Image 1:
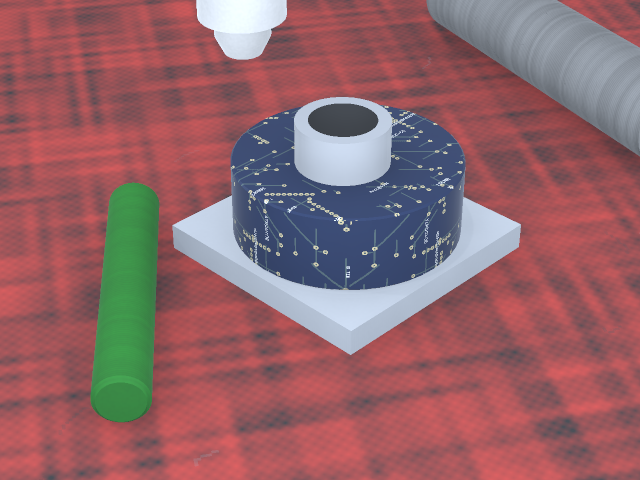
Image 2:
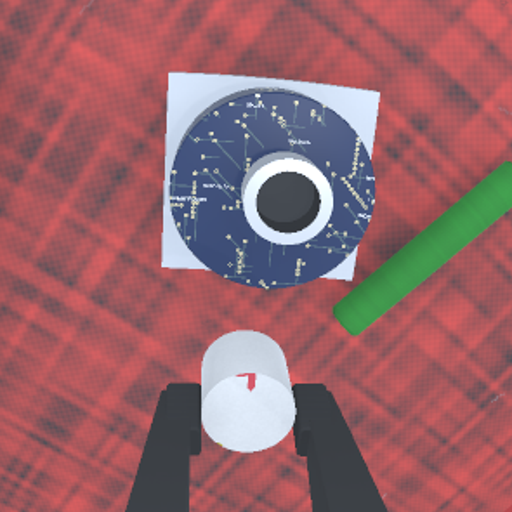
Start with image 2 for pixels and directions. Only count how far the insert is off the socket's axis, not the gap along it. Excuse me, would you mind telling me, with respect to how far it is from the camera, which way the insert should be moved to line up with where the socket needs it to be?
Nearer the camera
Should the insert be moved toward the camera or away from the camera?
toward the camera
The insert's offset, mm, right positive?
-19.7 mm
